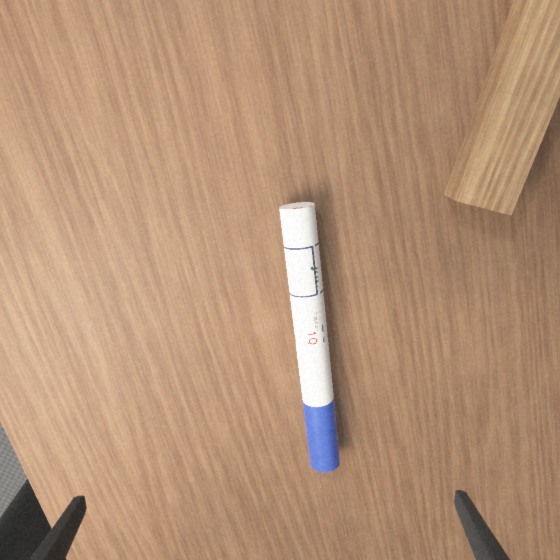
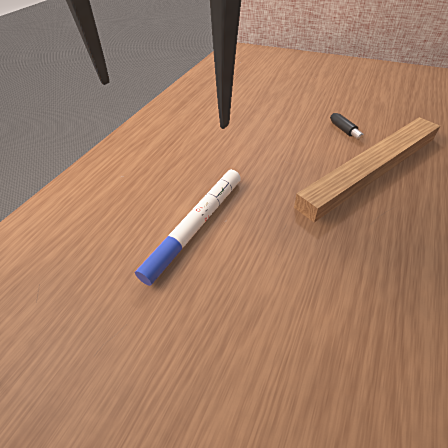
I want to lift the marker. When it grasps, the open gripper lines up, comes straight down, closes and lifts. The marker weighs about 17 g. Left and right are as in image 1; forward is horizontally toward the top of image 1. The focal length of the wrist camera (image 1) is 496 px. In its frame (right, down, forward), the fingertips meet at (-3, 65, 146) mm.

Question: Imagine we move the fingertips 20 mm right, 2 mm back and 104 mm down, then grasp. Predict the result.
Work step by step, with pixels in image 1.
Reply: Open fingertips: (204, 348) and (424, 345)
Their height above the table: 8 mm
Way in: clear.
The fingers overlap it by 8 mm from their tips.
Width at the pads: 15 mm
Once gripped, the pads press on it about 5° from head-on.
Weight: about 17 g
Center of mass: (312, 346), 0 mm horizontally from the middle of where it's gripped
The pads can hold that.
Answer: It's held firmly, and lifts cleanly.

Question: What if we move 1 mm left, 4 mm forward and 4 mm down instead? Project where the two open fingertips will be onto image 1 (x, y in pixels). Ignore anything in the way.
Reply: (84, 479) and (446, 474)

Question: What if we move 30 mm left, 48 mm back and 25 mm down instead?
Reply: (48, 553) and (338, 549)

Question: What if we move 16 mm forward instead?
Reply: (79, 458) and (460, 452)

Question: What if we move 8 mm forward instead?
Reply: (82, 479) and (457, 474)

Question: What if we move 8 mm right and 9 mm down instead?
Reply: (121, 480) and (469, 475)
